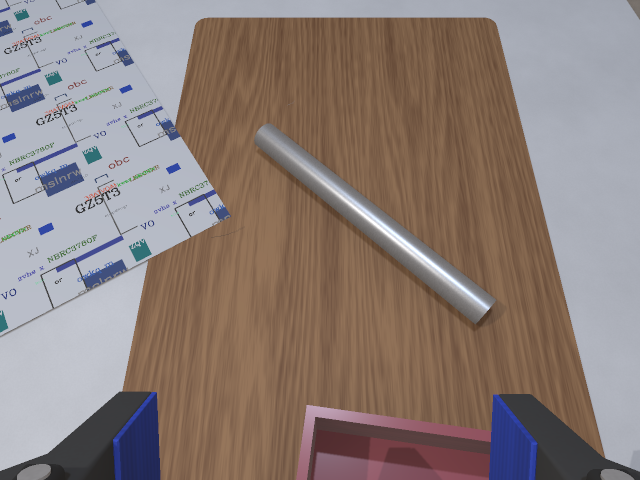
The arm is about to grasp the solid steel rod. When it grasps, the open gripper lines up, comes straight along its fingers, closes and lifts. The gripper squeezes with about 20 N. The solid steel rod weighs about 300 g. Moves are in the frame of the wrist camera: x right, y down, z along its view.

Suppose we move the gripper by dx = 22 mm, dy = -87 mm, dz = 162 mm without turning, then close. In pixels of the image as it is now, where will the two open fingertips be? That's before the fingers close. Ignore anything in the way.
(292, 169) and (426, 169)

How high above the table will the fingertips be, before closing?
24 mm

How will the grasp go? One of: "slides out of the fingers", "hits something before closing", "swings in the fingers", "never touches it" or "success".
never touches it

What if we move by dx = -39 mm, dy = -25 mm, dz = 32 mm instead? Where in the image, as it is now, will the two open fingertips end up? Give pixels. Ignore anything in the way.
(66, 310) and (322, 311)

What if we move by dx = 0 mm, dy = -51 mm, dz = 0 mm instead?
(159, 221) and (490, 222)
